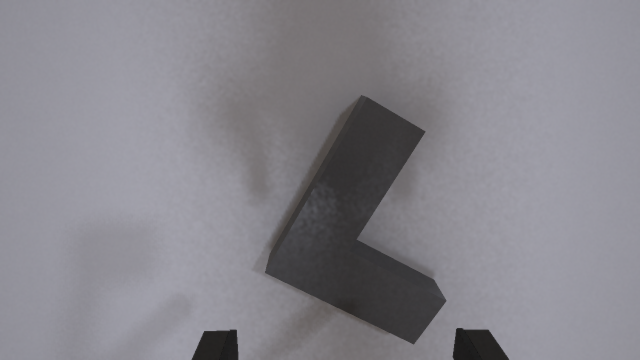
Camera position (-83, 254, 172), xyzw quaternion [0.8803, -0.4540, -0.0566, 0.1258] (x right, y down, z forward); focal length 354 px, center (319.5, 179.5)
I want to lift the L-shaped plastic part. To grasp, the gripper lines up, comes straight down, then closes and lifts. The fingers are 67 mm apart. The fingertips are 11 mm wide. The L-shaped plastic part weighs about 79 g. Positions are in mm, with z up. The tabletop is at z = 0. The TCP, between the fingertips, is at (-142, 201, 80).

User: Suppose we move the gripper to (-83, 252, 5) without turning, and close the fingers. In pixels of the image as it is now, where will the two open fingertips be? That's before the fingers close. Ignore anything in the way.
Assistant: (245, 82) and (392, 83)

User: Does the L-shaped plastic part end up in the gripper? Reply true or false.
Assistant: false
